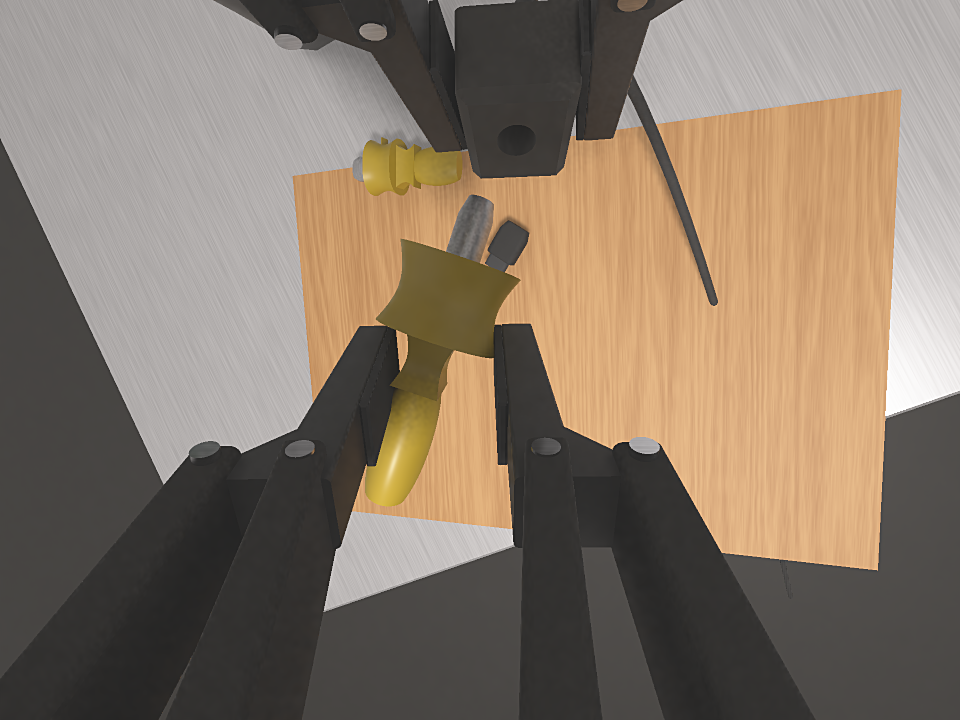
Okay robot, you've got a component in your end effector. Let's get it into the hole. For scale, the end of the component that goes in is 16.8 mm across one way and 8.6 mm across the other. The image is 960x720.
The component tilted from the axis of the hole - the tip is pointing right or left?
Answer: Right

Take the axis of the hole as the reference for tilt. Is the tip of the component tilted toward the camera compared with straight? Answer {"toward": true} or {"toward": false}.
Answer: {"toward": true}

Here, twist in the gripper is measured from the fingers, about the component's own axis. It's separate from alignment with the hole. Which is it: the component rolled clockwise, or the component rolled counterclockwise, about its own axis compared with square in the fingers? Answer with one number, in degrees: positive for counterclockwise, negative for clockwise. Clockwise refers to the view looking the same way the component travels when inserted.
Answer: 1

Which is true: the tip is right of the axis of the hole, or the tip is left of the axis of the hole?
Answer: Left

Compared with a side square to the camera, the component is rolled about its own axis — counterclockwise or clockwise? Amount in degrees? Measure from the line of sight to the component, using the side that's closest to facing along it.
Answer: Counterclockwise, 5°

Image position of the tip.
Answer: [481, 201]

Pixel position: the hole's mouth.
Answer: [516, 141]

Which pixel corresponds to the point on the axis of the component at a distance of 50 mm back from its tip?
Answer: [417, 396]

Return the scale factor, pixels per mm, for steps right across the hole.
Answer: 4.2

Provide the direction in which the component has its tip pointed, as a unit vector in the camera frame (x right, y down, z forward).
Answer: [0.32, -0.94, -0.11]

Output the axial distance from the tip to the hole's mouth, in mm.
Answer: 14 mm

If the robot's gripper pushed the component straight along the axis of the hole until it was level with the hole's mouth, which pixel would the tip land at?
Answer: [480, 142]

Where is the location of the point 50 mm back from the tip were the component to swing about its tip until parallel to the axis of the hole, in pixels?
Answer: [484, 411]
